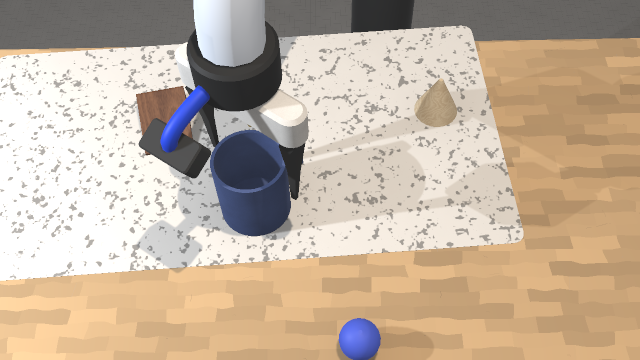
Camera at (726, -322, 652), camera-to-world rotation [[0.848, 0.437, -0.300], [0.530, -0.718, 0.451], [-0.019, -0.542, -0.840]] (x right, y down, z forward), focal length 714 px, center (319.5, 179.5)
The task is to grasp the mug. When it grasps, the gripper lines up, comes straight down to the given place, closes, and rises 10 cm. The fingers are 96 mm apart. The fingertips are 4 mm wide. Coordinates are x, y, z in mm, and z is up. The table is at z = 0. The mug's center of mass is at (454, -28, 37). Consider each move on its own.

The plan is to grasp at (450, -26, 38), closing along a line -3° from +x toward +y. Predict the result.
It's held firmly, and lifts cleanly.

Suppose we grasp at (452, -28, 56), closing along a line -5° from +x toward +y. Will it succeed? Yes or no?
Yes

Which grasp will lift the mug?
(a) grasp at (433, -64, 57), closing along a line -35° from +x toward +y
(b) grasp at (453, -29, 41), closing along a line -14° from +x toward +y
(b)

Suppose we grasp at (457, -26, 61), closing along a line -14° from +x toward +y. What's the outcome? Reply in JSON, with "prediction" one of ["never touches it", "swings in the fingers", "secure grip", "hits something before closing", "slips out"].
{"prediction": "secure grip"}

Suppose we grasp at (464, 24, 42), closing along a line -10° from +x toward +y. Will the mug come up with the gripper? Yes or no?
Yes

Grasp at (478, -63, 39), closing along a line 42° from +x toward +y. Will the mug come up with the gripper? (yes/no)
no

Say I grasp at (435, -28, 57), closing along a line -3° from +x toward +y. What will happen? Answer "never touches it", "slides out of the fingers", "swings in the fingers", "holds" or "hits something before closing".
hits something before closing

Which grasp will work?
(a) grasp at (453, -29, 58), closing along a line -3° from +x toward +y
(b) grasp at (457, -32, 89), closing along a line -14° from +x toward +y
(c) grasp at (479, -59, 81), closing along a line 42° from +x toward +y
(a)
